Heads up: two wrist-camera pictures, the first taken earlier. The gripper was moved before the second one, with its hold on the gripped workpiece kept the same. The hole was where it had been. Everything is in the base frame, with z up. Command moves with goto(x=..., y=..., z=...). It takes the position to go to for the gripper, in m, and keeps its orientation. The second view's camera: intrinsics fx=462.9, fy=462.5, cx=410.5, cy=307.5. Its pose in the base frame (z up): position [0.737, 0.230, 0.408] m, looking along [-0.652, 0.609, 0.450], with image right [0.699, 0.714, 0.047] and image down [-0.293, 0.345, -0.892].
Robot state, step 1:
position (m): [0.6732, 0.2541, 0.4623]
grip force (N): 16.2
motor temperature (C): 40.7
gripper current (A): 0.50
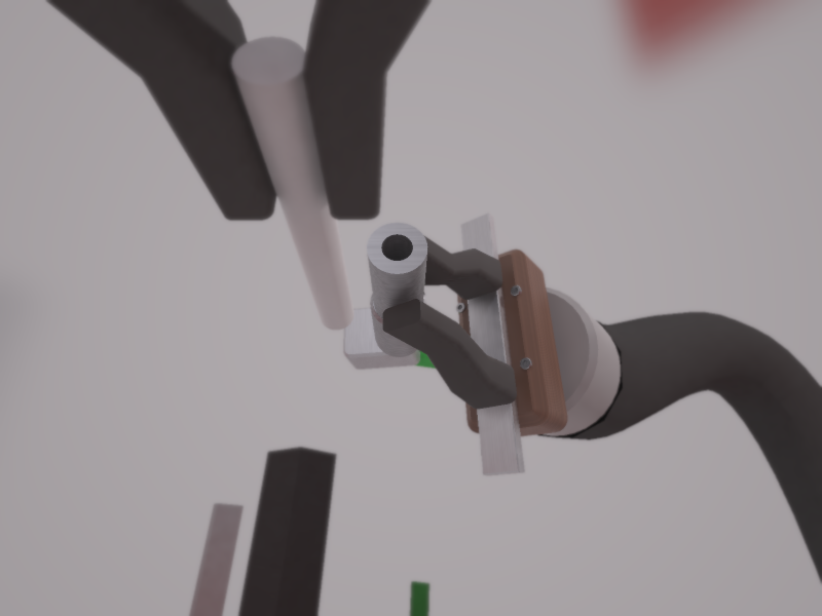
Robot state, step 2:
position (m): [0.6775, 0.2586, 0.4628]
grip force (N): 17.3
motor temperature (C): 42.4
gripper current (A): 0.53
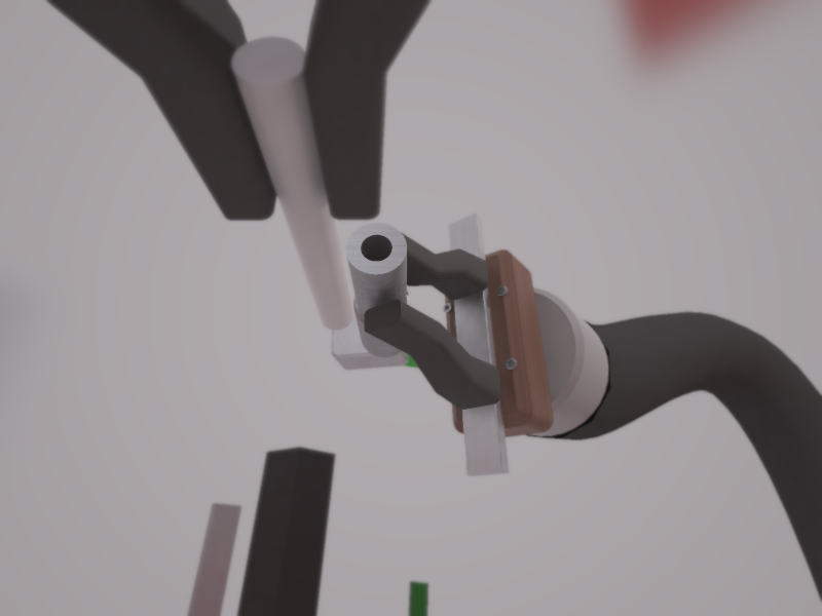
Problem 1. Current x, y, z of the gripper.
[0.6775, 0.2586, 0.4628]
